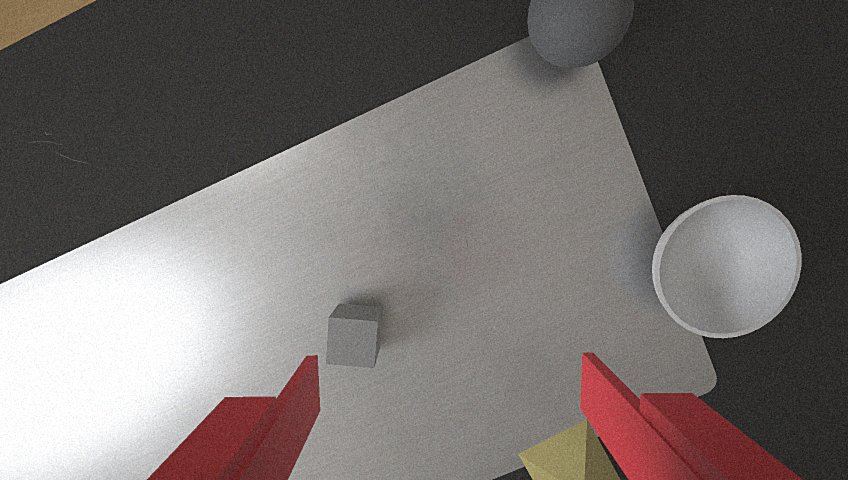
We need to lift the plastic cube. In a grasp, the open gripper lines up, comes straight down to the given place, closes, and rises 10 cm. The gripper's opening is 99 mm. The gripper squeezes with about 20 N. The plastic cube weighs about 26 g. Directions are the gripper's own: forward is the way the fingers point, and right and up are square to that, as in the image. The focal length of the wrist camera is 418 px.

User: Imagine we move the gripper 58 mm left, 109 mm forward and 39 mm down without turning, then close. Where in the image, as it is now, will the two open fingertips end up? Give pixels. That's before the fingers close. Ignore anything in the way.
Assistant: (276, 360) and (428, 358)

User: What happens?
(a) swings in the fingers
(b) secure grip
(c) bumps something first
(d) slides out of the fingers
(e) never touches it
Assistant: b

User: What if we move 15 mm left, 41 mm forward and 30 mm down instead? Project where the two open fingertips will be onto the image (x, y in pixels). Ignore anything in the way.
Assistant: (313, 400) and (517, 398)

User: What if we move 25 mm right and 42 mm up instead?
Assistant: (381, 273) and (651, 270)

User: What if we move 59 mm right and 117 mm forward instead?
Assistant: (453, 297) and (605, 296)
